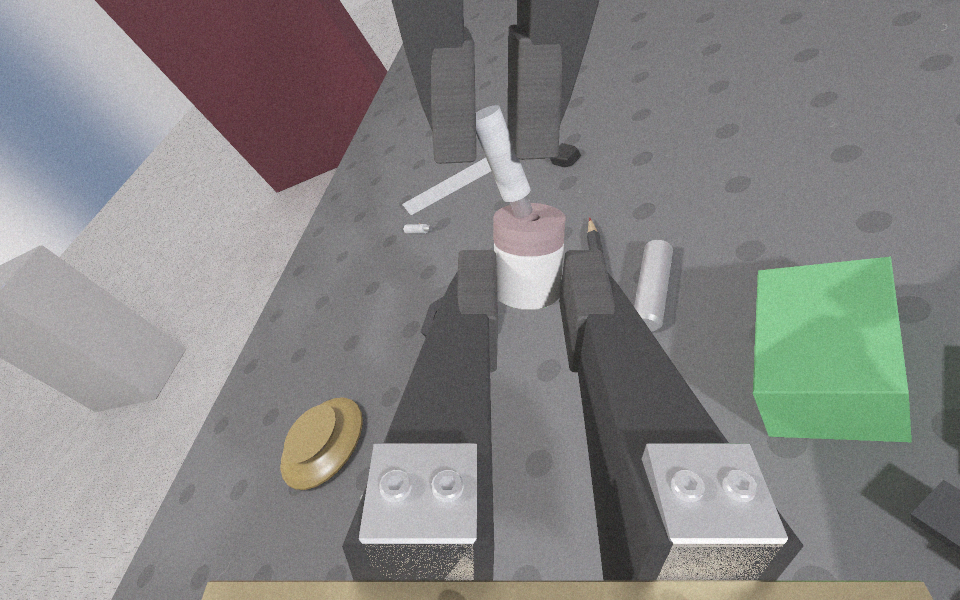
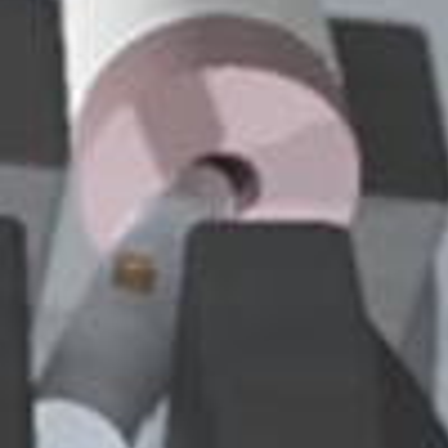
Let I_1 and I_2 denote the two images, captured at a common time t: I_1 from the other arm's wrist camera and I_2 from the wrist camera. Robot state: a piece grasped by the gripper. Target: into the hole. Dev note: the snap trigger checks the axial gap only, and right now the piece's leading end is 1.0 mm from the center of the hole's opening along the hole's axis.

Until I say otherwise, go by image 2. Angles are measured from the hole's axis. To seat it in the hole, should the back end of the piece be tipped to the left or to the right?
right
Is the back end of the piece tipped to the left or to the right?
left
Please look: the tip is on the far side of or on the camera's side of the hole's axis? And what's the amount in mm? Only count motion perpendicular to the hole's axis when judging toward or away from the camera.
0.4 mm to the camera's side
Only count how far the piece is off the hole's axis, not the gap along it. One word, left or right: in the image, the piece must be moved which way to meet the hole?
right
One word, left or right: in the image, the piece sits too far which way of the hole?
left
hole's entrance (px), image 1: (529, 216)
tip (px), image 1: (524, 213)
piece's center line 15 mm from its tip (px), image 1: (504, 163)
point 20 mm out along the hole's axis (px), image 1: (531, 142)
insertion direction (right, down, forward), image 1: [0.02, 0.85, 0.53]
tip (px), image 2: (200, 193)
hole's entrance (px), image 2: (219, 187)
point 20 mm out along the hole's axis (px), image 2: (248, 370)
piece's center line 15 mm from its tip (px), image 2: (135, 320)
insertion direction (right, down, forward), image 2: [-0.01, -0.62, 0.78]
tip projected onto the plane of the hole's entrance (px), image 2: (199, 185)
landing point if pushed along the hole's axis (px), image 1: (524, 216)
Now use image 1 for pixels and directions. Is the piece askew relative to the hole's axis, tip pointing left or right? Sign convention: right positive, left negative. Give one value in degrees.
20
